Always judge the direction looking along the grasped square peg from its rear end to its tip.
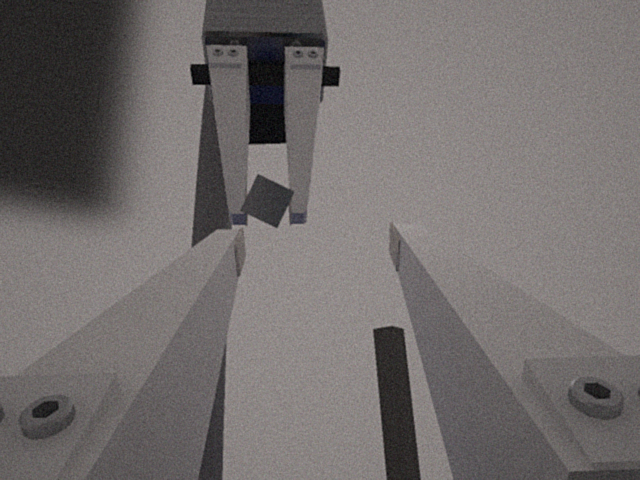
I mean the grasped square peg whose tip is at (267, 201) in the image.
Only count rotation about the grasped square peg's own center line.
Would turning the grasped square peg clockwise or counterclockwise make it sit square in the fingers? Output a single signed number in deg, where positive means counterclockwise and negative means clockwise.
-27

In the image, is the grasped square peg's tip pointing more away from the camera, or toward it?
Toward

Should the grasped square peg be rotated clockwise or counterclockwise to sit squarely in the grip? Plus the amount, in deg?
27° clockwise
